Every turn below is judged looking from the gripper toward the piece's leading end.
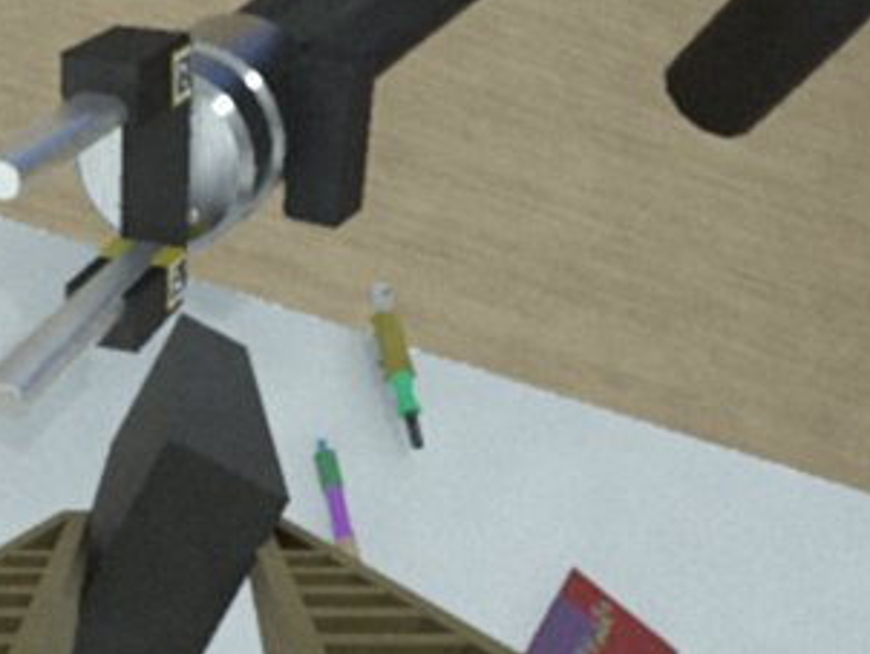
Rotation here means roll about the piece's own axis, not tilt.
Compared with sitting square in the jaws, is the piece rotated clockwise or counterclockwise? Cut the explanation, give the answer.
clockwise

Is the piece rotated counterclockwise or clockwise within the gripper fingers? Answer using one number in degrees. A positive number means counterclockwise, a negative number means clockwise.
-28
